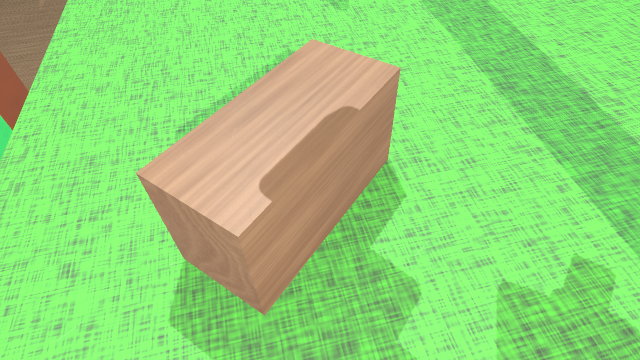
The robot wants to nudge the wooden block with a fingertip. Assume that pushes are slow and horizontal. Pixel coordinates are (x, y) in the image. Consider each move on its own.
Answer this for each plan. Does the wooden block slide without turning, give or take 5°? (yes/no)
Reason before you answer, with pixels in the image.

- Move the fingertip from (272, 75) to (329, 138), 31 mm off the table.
Center of mass: (290, 164)
Looking along the push, its line passes 25 mm left of the center of mass.
Pushing on the left turns it clockwise.
Answer: no

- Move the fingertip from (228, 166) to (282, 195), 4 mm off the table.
Center of mass: (290, 164)
Looking along the push, its line passes 1 mm right of the center of mass.
That leaves almost no lever to turn it.
Answer: yes

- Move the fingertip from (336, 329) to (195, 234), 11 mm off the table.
Center of mass: (290, 164)
Looking along the push, its line passes 47 mm left of the center of mass.
Pushing on the left turns it clockwise.
Answer: no

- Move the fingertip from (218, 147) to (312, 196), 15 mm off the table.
Center of mass: (290, 164)
The line of the push goes through the center of mass.
That leaves almost no lever to turn it.
Answer: yes

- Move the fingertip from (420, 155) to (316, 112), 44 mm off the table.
Center of mass: (290, 164)
Looking along the push, its line passes 25 mm right of the center of mass.
Pushing on the right turns it counterclockwise.
Answer: no
